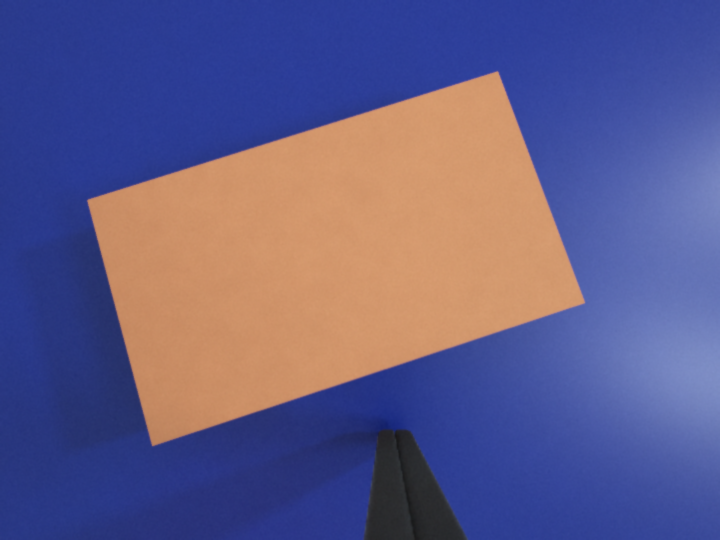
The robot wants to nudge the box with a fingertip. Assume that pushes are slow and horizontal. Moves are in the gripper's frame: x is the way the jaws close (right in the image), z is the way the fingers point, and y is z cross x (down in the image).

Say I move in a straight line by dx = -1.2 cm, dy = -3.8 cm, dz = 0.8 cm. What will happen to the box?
It slides along with almost no turn.

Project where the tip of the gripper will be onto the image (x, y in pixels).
(356, 311)

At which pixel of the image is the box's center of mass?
(335, 256)

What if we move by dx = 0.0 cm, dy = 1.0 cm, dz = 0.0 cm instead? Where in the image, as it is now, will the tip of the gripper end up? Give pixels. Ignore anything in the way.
(394, 468)
